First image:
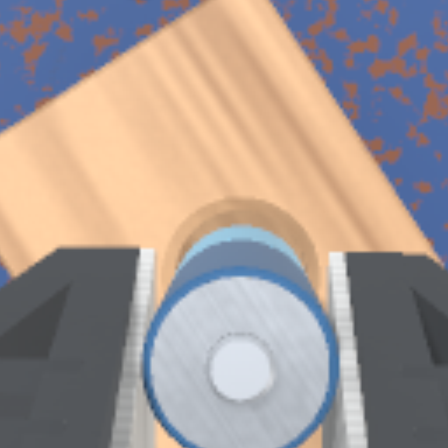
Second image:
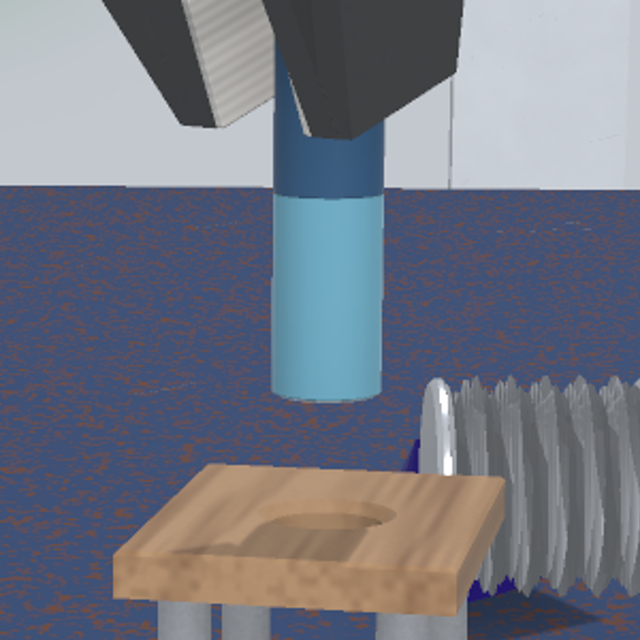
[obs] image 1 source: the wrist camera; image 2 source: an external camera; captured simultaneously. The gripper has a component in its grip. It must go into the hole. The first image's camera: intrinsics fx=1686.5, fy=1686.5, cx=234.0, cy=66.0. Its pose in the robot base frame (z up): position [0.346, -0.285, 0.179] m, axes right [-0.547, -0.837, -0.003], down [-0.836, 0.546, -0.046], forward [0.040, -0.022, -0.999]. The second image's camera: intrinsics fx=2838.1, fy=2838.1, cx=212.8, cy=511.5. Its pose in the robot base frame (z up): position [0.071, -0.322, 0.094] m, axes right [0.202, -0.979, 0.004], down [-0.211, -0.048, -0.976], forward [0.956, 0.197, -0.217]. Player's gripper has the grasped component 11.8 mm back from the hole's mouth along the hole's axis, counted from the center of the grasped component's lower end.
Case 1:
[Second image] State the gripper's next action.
It's lined up and straight, so guide it straight in.
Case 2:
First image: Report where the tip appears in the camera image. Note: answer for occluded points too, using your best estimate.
(240, 292)
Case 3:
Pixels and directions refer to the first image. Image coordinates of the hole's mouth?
(240, 276)
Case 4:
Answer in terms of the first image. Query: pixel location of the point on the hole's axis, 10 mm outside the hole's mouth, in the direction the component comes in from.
(240, 286)
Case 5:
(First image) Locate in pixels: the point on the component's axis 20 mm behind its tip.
(240, 318)
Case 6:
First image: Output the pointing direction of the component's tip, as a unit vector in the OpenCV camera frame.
[0.00, 0.04, 1.00]
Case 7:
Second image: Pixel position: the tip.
(326, 394)
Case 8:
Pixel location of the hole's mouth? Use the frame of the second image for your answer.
(326, 513)
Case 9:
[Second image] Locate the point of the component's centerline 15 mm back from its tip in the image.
(328, 238)
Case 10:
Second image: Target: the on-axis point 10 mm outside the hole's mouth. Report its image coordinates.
(328, 412)
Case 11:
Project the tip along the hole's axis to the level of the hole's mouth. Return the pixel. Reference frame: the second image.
(324, 514)
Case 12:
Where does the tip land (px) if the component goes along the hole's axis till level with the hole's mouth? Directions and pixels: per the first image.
(240, 280)
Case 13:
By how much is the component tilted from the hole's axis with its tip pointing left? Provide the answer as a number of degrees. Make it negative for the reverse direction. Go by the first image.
0
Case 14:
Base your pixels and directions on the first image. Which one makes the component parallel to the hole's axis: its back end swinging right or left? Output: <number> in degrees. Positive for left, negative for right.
0
